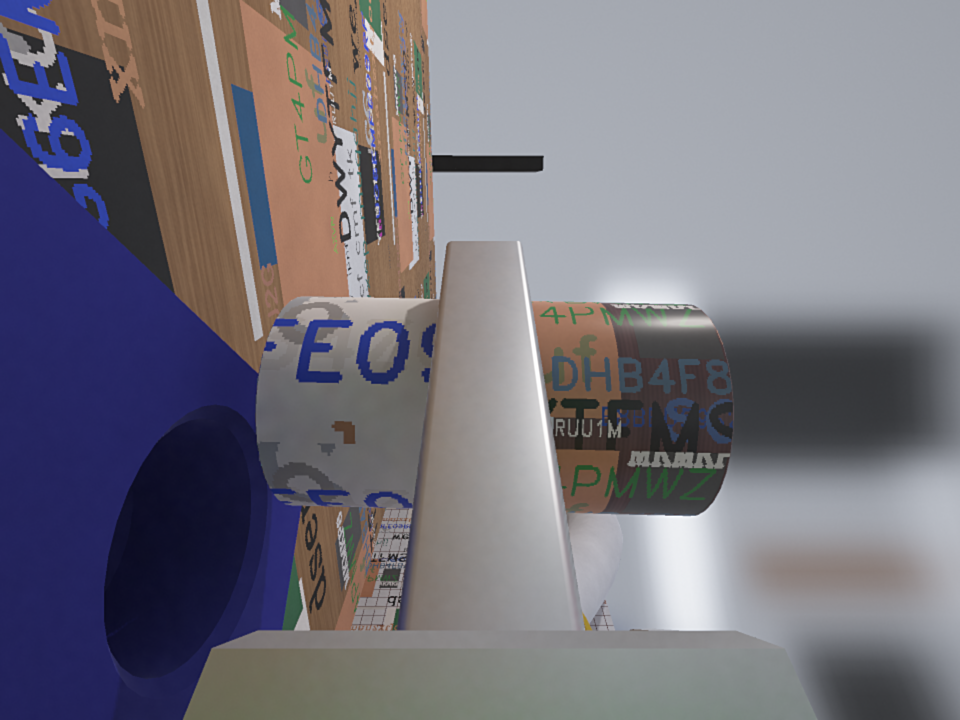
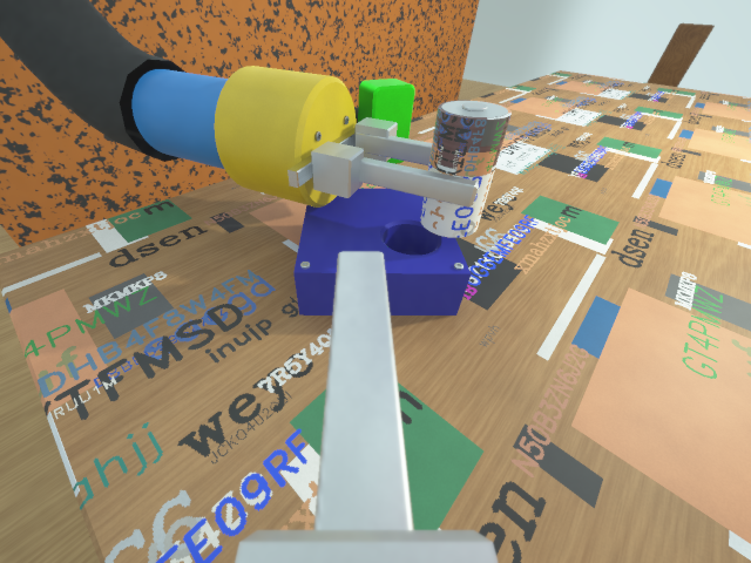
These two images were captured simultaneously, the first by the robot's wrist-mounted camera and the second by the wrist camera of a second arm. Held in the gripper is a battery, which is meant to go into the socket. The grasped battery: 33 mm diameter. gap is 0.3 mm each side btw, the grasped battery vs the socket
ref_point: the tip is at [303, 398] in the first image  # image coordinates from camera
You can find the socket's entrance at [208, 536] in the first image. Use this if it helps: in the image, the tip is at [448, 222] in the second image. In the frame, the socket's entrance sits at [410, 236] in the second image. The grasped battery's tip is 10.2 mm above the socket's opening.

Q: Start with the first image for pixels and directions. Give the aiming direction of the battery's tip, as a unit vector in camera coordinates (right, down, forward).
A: [-1.00, -0.02, 0.02]

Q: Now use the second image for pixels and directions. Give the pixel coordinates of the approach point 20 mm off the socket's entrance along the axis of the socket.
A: [415, 206]

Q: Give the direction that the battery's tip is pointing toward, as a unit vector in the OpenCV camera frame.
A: [-0.01, 0.75, 0.66]

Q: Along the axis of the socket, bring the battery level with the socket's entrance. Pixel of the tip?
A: [444, 236]

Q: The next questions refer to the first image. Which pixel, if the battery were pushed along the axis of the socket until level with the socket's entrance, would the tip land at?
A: [240, 398]

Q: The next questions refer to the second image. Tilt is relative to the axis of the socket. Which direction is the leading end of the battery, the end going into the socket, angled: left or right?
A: right

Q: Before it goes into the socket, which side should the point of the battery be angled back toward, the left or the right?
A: It should be angled back toward the left.

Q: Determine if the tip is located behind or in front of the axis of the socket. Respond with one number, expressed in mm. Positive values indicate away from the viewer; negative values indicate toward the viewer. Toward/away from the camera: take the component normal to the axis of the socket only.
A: 6.2

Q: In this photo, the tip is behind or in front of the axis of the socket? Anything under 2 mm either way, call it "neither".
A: behind

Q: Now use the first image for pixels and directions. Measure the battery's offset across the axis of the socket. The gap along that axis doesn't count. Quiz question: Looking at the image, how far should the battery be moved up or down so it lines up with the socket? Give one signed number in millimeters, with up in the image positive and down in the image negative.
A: -20.5 mm

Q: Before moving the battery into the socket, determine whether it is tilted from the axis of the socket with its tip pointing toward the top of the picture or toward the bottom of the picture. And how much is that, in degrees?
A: 1.4 degrees up
